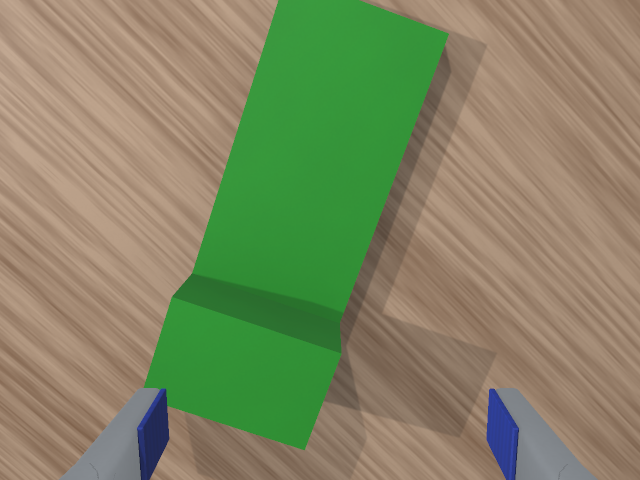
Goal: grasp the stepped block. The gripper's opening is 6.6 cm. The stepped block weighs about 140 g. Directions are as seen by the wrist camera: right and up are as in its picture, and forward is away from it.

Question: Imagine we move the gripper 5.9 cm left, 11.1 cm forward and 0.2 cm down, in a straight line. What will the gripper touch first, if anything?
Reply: The stepped block

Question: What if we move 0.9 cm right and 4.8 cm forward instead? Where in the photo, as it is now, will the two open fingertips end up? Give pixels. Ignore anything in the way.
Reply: (241, 364) and (469, 364)

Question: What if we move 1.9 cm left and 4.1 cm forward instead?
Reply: (136, 370) and (375, 370)

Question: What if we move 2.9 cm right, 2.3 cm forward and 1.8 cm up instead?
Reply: (311, 313) and (580, 313)

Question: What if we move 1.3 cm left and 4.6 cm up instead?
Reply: (105, 193) and (423, 192)
